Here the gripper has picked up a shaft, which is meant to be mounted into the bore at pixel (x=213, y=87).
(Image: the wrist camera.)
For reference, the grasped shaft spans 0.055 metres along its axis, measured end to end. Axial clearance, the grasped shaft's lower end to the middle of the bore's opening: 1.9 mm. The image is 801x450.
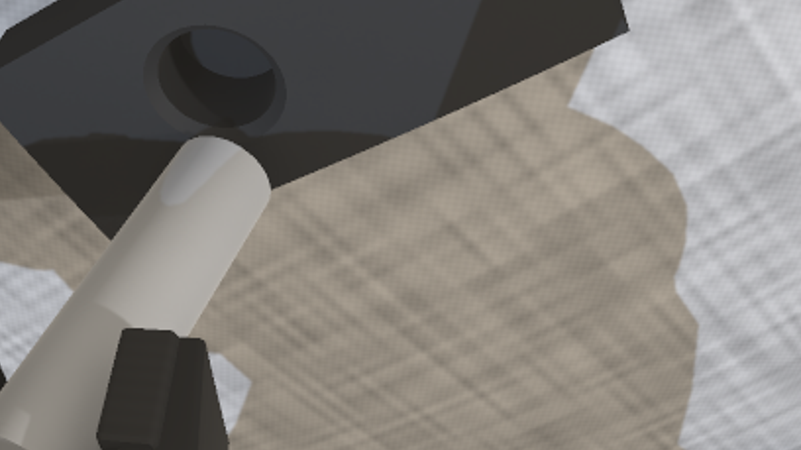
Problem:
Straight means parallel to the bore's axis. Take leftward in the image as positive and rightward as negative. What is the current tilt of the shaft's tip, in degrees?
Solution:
-13°
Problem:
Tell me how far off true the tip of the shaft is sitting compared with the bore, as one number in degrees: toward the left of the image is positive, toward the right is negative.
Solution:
-13°
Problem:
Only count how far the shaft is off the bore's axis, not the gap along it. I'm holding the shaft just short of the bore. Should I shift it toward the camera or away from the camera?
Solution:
I should shift it toward the camera.
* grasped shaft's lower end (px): (223, 177)
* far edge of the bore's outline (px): (200, 131)
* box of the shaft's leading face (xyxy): [177, 136, 270, 216]
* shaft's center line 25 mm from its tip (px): (142, 297)
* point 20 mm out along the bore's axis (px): (181, 183)
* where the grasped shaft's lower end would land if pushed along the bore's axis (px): (225, 169)
